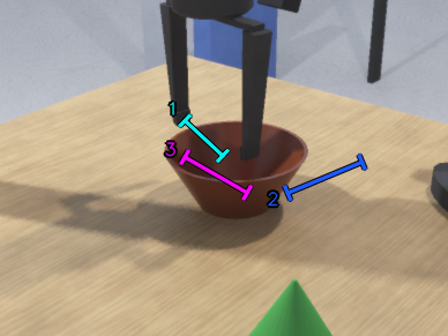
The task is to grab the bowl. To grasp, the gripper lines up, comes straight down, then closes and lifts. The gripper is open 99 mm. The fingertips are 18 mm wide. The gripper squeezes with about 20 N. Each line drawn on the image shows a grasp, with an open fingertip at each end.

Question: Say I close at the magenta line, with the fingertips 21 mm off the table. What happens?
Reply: It swings in the fingers, since they grip too far from its center of mass.
